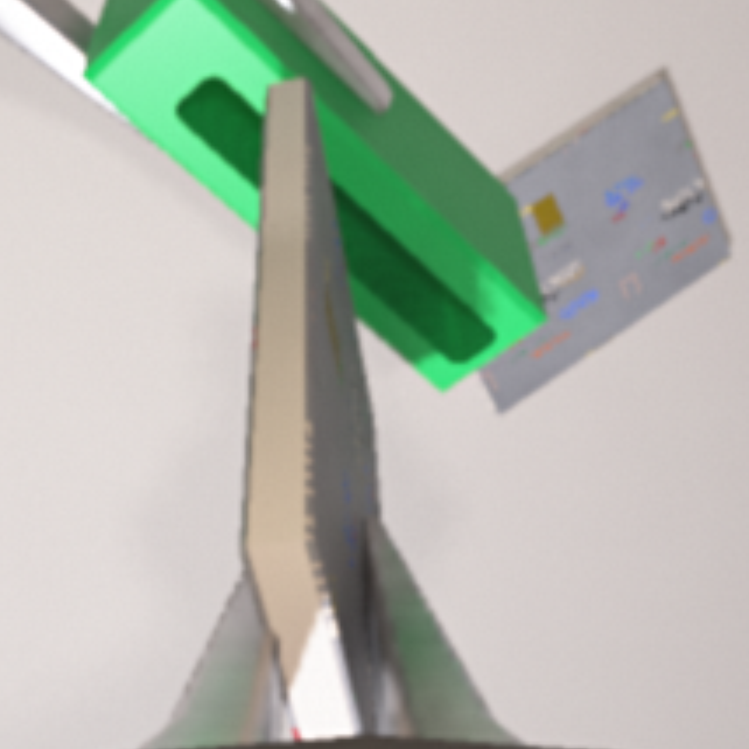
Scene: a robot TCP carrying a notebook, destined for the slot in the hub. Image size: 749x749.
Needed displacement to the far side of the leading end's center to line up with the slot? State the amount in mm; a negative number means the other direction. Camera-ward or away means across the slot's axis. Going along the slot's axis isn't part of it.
-2
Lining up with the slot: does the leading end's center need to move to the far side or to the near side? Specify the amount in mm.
near side, 2 mm
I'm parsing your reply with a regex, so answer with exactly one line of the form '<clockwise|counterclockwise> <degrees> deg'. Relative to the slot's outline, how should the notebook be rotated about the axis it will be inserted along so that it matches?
counterclockwise 34 deg
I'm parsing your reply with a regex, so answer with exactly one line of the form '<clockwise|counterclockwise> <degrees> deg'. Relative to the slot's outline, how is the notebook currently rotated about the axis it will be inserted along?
clockwise 34 deg
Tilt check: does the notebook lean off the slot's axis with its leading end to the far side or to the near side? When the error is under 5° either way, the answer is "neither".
neither
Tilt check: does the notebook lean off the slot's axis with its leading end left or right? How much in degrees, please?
0°
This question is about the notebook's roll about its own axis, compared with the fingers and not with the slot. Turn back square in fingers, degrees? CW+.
+9°
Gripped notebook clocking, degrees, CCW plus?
+9°
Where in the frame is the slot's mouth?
[345, 231]
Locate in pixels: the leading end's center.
[325, 269]
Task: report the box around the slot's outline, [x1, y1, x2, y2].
[167, 68, 503, 369]
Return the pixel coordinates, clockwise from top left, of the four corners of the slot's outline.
[167, 111], [213, 68], [503, 337], [457, 369]
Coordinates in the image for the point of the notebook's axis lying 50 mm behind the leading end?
[329, 458]
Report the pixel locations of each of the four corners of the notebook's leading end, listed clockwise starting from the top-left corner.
[264, 84], [310, 77], [375, 422], [337, 427]
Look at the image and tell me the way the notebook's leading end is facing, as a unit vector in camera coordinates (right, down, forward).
[0.00, -0.58, 0.81]
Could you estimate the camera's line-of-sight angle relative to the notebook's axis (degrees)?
34°
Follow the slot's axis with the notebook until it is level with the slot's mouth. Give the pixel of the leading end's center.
[324, 241]
